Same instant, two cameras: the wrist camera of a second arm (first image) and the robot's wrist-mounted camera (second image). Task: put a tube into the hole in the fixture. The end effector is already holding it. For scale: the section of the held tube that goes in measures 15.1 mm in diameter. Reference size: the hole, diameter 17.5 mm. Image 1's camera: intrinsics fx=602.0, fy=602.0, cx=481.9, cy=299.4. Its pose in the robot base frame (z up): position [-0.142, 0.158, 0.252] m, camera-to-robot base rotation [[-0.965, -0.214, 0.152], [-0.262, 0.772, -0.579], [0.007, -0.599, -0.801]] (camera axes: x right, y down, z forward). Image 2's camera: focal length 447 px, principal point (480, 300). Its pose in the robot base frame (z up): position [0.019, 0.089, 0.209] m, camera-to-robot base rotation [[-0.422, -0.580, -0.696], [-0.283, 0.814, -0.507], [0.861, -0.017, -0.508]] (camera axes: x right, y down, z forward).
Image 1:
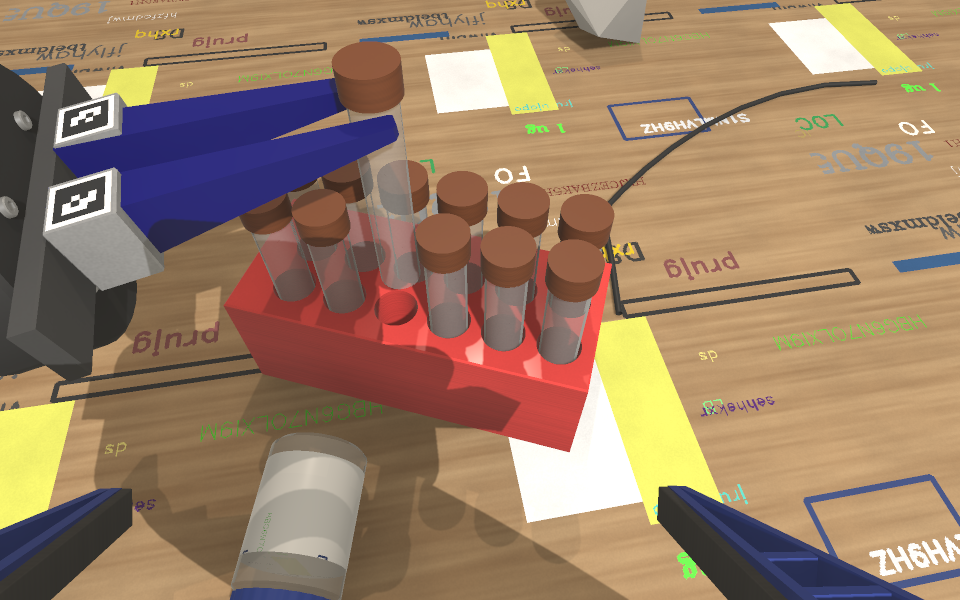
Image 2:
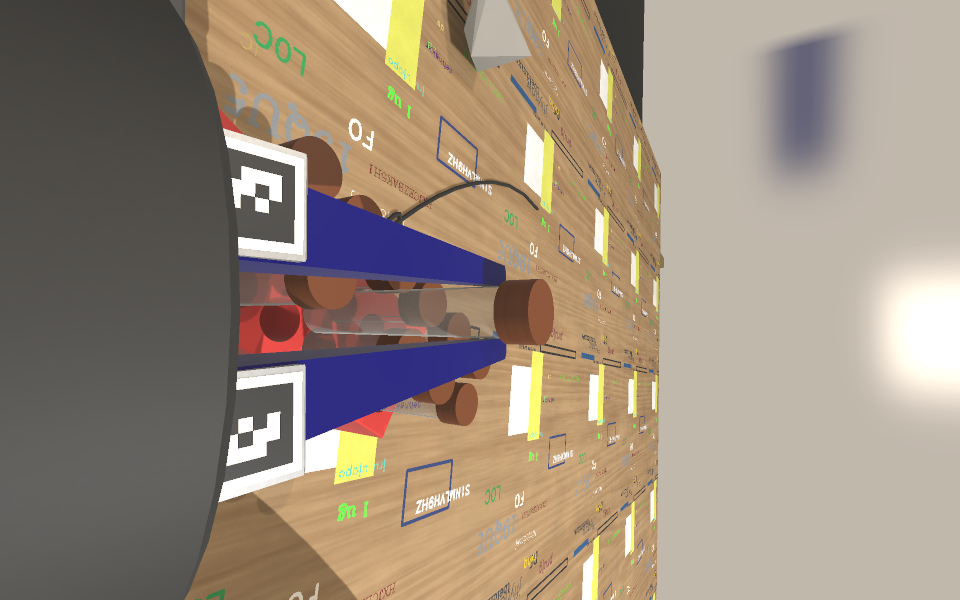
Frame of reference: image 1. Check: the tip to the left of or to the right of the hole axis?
Right

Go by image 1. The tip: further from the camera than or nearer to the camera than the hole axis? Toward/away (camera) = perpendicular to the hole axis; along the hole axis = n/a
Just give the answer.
Further

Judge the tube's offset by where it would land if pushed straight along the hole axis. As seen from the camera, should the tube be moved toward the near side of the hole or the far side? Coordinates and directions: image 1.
near

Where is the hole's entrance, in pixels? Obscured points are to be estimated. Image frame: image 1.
(396, 307)

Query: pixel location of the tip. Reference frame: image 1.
(401, 275)

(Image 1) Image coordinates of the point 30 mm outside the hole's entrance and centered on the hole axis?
(387, 258)

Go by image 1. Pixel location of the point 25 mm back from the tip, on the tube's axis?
(393, 230)

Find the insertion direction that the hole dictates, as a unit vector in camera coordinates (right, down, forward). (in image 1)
[-0.01, 0.60, 0.80]

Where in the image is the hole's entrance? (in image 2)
(280, 319)

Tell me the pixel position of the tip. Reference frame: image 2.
(318, 312)

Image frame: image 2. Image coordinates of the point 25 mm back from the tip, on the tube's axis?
(367, 312)

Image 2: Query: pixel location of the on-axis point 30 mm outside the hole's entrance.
(335, 319)

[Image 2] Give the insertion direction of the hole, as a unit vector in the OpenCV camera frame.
[-0.86, 0.02, 0.51]

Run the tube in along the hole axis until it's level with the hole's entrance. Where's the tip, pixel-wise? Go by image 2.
(290, 313)

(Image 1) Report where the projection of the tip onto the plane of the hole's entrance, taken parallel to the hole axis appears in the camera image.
(405, 300)

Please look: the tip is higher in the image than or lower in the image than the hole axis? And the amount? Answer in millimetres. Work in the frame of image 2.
2 mm higher

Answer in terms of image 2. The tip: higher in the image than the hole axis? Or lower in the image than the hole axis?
Higher
